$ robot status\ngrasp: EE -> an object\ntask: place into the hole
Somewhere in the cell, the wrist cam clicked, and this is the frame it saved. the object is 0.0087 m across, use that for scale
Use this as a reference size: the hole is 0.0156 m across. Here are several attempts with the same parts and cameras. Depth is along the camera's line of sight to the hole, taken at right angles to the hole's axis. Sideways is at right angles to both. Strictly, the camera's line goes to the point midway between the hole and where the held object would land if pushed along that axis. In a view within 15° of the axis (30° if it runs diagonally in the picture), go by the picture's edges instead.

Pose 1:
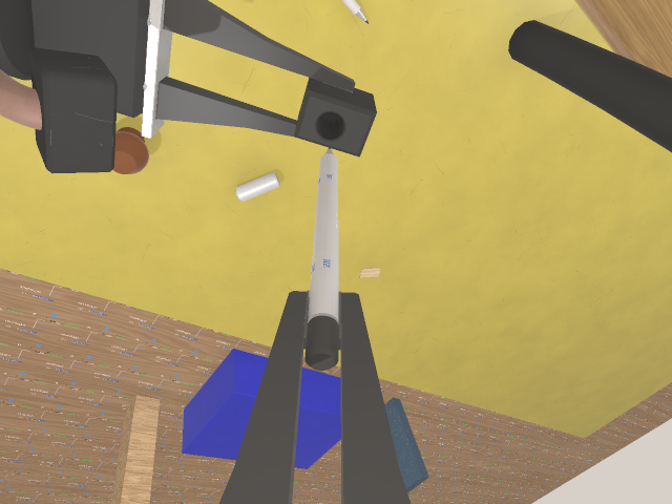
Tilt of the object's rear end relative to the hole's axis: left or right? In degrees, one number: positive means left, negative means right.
0
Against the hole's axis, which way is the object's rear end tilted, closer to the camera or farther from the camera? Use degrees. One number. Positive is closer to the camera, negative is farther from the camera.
0
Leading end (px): [329, 148]
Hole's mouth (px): [330, 126]
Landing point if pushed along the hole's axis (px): [330, 126]

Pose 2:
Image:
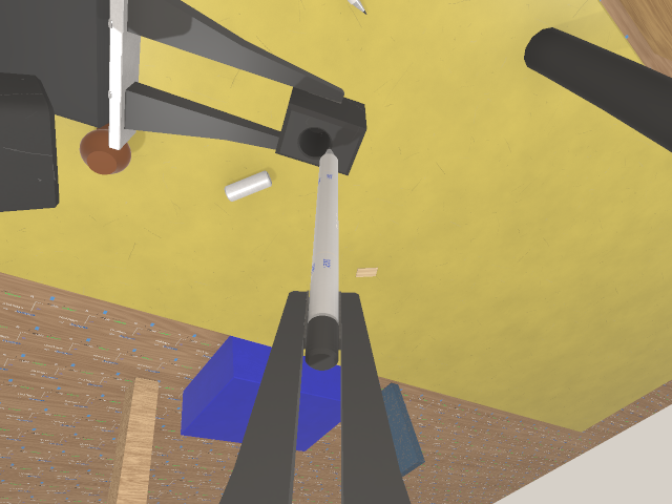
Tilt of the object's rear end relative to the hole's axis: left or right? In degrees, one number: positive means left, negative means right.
-1
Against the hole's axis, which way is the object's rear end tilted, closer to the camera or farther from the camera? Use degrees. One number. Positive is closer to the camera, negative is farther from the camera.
3
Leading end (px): [329, 148]
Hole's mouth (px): [314, 143]
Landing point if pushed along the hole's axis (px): [329, 147]

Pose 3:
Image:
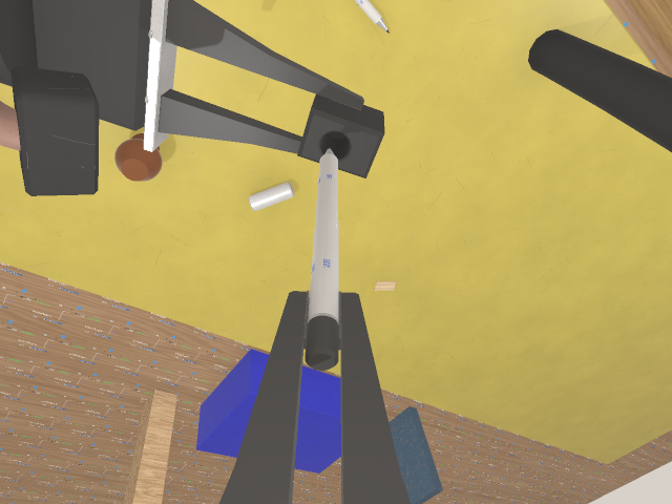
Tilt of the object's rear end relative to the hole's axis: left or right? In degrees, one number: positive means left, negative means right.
-4
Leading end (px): [329, 148]
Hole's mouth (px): [334, 146]
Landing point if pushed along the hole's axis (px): [331, 140]

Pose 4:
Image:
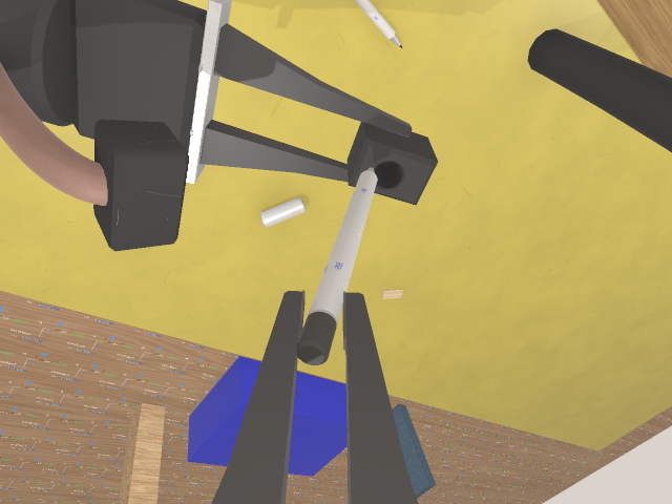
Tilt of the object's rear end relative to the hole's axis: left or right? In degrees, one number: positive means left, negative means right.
9
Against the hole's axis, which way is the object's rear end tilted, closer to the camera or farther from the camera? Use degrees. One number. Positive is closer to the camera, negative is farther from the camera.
7
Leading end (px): [372, 167]
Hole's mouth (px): [388, 176]
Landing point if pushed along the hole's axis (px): [371, 164]

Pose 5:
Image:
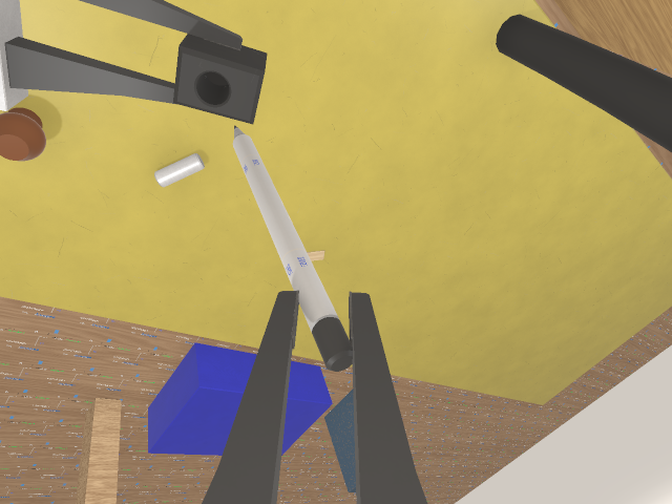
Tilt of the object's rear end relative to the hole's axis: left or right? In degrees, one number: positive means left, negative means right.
-17
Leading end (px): [234, 126]
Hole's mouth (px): [212, 89]
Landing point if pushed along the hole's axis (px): [238, 110]

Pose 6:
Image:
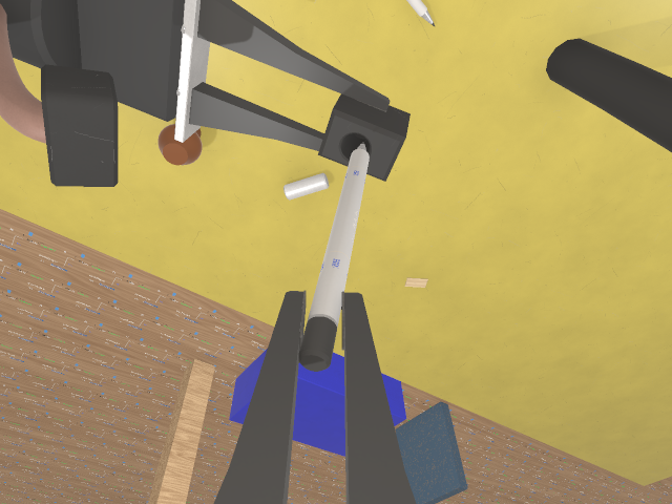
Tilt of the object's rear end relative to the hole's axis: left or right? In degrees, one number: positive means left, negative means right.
-3
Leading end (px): [363, 142]
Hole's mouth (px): [355, 148]
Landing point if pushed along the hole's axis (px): [365, 135]
